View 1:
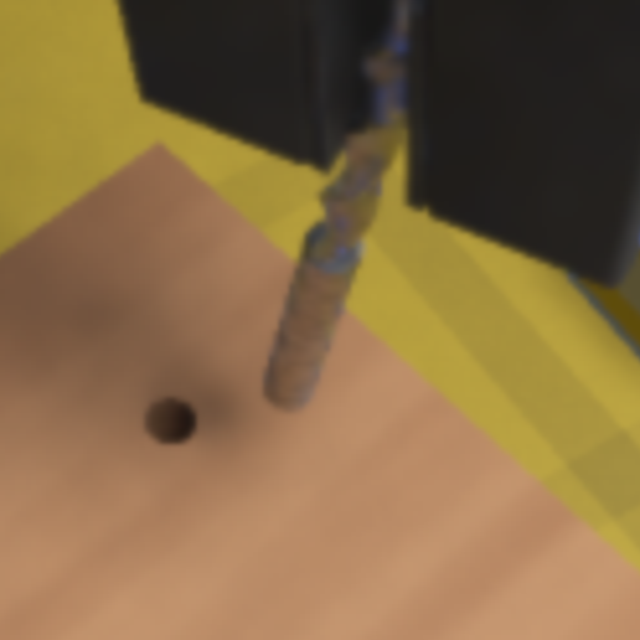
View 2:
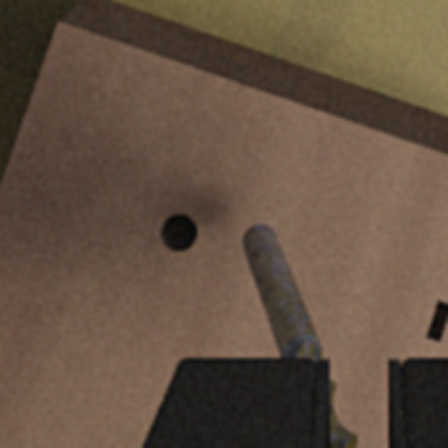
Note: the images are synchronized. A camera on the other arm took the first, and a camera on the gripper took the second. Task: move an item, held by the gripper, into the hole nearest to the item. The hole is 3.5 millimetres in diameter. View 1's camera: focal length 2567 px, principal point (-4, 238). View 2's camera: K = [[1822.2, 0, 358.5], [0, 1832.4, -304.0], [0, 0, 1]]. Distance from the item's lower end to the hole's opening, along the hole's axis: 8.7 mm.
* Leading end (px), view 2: (259, 239)
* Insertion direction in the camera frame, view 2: [-0.07, 0.09, 0.99]
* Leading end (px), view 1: (287, 388)
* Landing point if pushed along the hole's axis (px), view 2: (257, 220)

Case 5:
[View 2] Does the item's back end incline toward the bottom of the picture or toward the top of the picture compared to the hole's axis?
Down

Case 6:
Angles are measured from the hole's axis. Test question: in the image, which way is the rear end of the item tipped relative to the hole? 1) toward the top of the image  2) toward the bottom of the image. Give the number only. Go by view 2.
2
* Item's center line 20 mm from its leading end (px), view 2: (295, 336)
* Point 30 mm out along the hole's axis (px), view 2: (168, 310)

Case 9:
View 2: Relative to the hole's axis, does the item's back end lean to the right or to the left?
Right

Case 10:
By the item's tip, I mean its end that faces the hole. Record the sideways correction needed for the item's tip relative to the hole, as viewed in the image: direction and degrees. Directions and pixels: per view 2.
Right, 7°
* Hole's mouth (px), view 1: (170, 421)
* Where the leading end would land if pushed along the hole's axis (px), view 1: (278, 458)
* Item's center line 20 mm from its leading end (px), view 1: (325, 269)

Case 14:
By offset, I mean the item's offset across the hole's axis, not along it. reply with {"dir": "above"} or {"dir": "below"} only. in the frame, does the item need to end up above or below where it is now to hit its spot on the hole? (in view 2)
{"dir": "below"}

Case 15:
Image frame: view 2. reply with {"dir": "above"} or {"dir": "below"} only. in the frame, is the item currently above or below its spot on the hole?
{"dir": "above"}
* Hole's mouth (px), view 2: (179, 232)
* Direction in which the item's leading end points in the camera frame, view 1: [0.00, 0.37, 0.93]

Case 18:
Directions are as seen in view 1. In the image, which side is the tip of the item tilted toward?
Left

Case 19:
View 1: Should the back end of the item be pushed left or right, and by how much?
Left, 3°
